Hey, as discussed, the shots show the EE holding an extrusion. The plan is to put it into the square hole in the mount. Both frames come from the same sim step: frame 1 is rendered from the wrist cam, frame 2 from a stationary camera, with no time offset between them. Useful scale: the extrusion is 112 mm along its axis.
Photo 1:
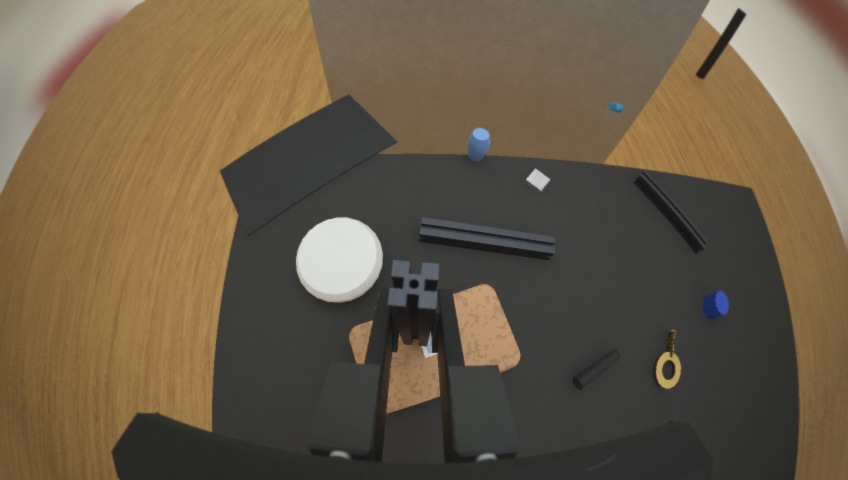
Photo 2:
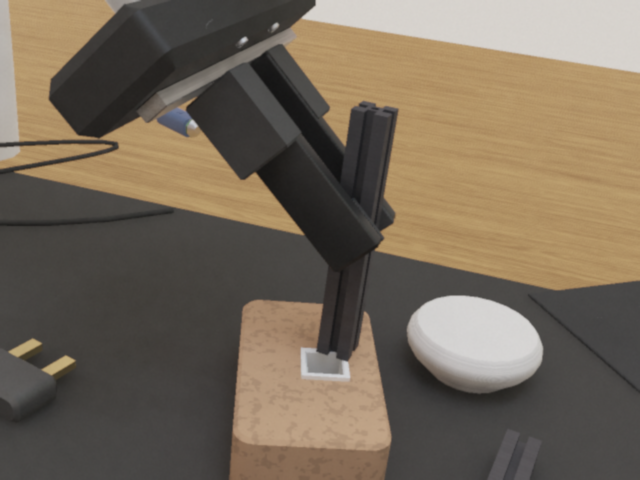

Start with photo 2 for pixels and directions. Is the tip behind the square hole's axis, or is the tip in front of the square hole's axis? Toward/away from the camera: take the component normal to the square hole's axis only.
behind

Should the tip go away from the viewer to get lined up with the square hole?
no

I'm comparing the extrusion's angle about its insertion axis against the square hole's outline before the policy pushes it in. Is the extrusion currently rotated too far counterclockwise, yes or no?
No.

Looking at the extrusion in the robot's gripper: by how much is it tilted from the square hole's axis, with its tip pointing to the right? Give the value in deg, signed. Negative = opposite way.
-1

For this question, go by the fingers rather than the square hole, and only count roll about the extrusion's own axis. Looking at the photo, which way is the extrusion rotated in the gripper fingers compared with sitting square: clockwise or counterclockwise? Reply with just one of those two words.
clockwise

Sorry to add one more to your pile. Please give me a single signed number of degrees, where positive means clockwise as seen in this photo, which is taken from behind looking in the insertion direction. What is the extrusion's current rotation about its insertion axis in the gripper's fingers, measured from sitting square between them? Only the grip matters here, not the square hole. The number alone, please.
4

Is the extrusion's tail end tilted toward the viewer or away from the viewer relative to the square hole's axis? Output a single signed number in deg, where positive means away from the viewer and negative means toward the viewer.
1

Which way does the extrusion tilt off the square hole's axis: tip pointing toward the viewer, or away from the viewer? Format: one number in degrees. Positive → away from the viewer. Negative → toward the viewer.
-1
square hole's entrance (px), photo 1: [435, 337]
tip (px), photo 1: [416, 334]
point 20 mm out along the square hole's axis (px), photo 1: [437, 334]
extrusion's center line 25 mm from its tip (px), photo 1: [416, 328]
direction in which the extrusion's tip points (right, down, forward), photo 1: [-0.02, 0.42, 0.91]
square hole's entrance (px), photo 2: [324, 362]
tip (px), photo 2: [337, 348]
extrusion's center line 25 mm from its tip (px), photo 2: [345, 300]
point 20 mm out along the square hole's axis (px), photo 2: [329, 323]
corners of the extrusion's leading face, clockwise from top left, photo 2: [327, 335], [358, 345], [347, 362], [316, 351]
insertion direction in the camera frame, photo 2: [-0.10, 0.89, 0.44]
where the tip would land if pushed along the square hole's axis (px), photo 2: [337, 349]
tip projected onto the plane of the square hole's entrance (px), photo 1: [416, 334]
